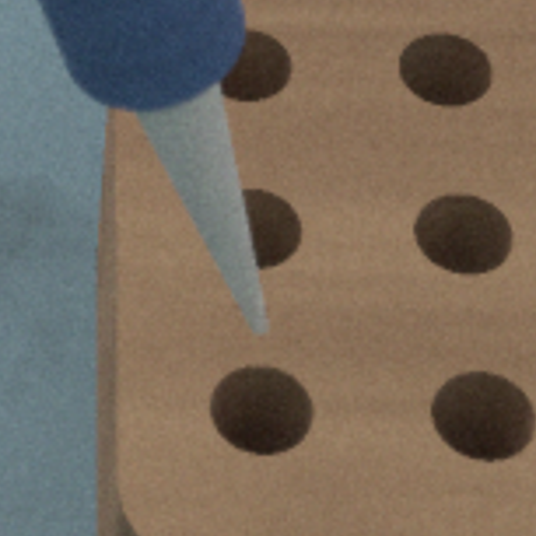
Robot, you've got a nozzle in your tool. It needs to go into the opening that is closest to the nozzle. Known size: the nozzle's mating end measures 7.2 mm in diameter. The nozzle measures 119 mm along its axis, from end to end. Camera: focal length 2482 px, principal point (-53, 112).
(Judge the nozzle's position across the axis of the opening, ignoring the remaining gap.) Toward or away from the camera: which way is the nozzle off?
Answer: Away from the camera
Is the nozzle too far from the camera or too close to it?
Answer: Too far from the camera, by 1.6 mm.
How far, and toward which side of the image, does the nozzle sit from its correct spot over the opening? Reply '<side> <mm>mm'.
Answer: left 1.3mm
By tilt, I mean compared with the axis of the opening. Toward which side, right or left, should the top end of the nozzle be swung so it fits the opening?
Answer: right
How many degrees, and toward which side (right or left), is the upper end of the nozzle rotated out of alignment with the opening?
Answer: 14° to the left
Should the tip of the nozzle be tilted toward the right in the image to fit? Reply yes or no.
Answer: no
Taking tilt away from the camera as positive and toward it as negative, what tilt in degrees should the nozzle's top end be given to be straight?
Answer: +7°
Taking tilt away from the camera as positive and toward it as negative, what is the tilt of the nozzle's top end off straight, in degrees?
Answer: -7°
